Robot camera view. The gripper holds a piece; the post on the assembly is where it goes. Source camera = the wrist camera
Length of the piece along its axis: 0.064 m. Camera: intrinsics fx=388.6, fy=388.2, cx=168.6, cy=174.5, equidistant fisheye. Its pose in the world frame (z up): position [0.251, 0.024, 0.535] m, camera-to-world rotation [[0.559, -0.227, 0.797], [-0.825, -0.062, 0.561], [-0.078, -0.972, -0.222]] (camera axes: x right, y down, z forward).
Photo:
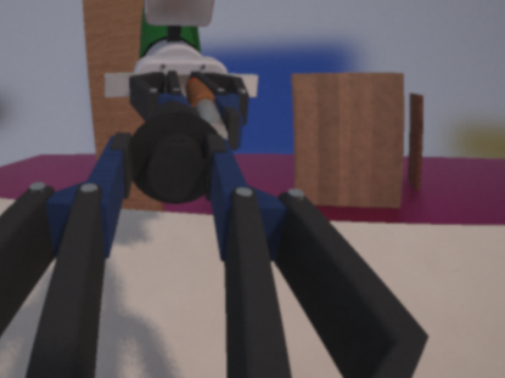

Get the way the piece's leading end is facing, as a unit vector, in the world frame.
[0.81, 0.55, 0.20]
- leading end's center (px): [172, 123]
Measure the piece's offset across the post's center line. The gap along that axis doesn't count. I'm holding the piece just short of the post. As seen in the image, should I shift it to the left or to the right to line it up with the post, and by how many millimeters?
To the right, 19.9 mm
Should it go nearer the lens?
No
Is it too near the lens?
Yes
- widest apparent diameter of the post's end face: 29 px
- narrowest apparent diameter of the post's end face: 27 px
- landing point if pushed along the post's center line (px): [172, 122]
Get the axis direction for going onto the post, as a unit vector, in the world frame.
[0.82, 0.53, 0.22]
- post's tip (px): [213, 137]
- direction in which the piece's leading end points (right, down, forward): [-0.02, -0.41, 0.91]
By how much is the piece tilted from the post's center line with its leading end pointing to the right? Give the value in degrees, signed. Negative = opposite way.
-1
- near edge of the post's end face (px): [211, 123]
